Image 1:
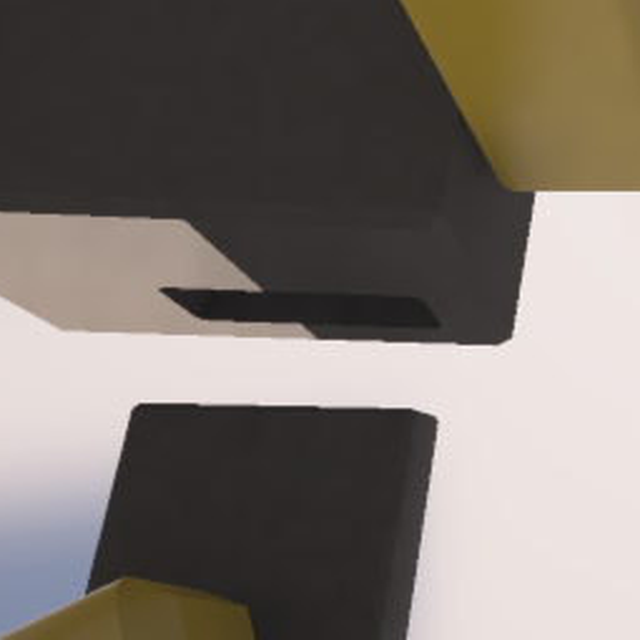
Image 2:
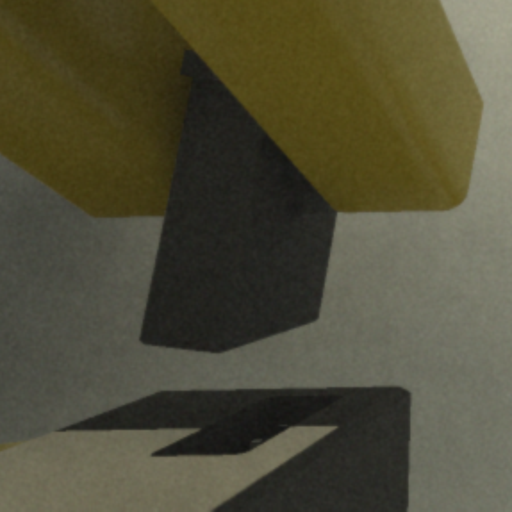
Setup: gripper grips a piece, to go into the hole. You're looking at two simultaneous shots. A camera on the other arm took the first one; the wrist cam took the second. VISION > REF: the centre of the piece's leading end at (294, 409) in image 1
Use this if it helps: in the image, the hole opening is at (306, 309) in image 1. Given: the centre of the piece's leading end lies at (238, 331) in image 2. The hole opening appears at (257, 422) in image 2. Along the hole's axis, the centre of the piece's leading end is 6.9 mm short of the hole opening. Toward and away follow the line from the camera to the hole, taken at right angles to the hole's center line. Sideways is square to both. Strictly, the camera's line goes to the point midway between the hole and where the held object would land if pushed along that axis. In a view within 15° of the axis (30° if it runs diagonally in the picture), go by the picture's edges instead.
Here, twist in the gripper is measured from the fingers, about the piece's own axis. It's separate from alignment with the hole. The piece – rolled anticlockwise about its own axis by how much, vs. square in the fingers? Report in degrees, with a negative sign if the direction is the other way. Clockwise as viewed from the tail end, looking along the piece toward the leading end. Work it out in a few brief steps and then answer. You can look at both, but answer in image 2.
Across its leading end, its midline runs from (199, 326) to (276, 336)
Square in the fingers, that would run from (199, 326) to (276, 336)
So it's rolled about 0°
Answer: 0
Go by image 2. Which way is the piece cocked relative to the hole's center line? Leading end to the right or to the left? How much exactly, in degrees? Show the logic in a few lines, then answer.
Leading end at (238, 331)
10 mm back along its center line: (260, 214)
If it were straight, that would be at (244, 213)
The difference has a component of 15.9 px to the right
At about 13.18 px/mm, that's 15.9 / 13.18 = 1.2 mm
Its tail end leans asin(1.2 / 10) = 7° that way, so its leading end points to the left
Answer: 7 degrees left
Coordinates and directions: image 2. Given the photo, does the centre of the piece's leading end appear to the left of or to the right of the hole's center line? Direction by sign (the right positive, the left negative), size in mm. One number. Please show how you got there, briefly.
Leading end at (238, 331), hole at (257, 422)
Gap along the axis ≈ 6.9 mm
Pushed straight in, it lands at (233, 415)
Its miss has a component of 24.8 px to the left
Scale that way ≈ 14.01 px/mm
Offset = 24.8 / 14.01 = 1.8 mm
Answer: -1.8
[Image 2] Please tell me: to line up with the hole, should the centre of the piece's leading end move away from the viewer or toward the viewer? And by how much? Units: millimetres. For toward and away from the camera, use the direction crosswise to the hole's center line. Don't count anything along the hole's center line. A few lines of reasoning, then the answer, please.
Image 2: leading end at (238, 331), hole at (257, 422)
Image 1: leading end at (294, 409), hole at (306, 309)
Let g be the gap along the axis, d the offset away from image 2's camera, and s the offset to the right in image 2
s ≈ -1.8 mm
In image 2 it looks 7.5 mm out along the axis: 0.97 g + 0.24 d = 7.5
In image 1 it looks 0.7 mm across the axis (right is positive): 0.64 d + 0.77 s = 0.7
Solving: g = 6.9 mm, d = 3.3 mm
Answer: 3.3 mm toward
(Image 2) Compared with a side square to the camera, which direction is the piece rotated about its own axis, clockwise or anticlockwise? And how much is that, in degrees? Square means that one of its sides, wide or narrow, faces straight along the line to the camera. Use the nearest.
29 degrees clockwise
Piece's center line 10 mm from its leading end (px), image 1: (256, 598)
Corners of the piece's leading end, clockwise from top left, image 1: (128, 401), (414, 407), (442, 416), (182, 411)
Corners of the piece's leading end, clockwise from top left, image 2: (133, 344), (252, 312), (320, 321), (220, 355)
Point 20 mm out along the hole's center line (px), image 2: (269, 177)
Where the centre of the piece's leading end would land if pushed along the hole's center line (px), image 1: (323, 295)
